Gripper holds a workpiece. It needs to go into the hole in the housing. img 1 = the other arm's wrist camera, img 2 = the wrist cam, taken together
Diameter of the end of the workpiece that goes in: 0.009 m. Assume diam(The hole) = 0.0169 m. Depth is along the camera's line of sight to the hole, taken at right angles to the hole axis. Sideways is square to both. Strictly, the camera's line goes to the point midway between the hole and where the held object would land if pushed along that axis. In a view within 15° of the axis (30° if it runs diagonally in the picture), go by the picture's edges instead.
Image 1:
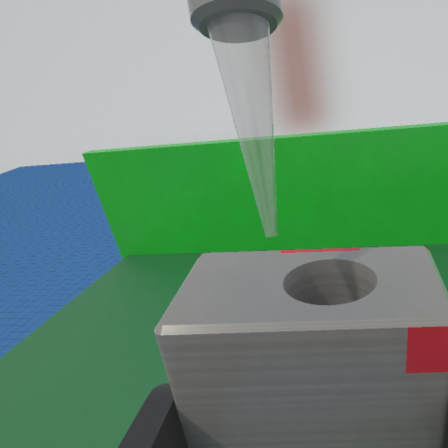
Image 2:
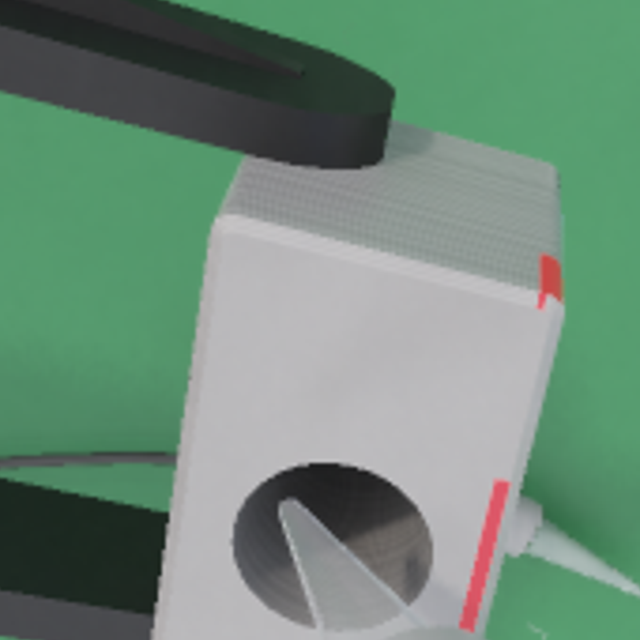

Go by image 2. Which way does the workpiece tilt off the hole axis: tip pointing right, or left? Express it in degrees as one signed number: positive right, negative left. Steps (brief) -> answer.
Tip at (289, 509)
10 mm back along its center line: (325, 565)
If it were straight, that would be at (273, 571)
The difference has a component of 49.1 px right
At about 14.02 px/mm, that's 49.1 / 14.02 = 3.5 mm
Its tail end leans asin(3.5 / 10) = 20° that way, so its tip points left
Answer: -20
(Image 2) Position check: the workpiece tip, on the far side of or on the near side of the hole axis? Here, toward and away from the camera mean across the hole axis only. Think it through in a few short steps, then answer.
Image 2: tip at (289, 509), hole at (333, 549)
Image 1: tip at (271, 236), hole at (330, 280)
Let g be the gap along the axis, d the offset away from image 2's camera, and s the offset to the right in image 2
s ≈ -4.1 mm
In image 2 it looks -2.4 mm out along the axis: 0.5 g + 0.87 d + 0.02 s = -2.4
In image 1 it looks 7.4 mm out along the axis: 0.88 g - 0.03 d + 0.48 s = 7.4
Solving: g = 10.4 mm, d = -8.6 mm
Answer: Near side
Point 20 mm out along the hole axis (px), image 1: (324, 167)
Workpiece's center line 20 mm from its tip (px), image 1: (251, 105)
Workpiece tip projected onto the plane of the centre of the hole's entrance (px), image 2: (304, 451)
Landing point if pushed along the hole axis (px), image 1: (278, 292)
